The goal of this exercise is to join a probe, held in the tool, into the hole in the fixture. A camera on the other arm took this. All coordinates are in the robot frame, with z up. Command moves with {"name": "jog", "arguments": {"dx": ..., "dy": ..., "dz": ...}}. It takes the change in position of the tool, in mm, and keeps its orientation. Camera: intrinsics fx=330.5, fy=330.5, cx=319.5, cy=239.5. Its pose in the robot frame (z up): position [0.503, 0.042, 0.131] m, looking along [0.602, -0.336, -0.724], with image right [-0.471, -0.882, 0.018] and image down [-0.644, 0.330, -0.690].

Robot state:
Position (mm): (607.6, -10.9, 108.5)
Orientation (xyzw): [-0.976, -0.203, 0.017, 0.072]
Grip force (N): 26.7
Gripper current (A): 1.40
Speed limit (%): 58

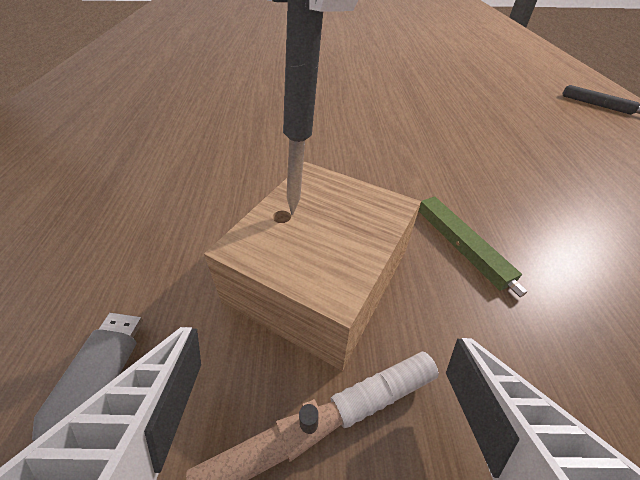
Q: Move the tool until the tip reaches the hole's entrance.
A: {"name": "jog", "arguments": {"dx": 0.9, "dy": 4.5, "dz": -0.2}}
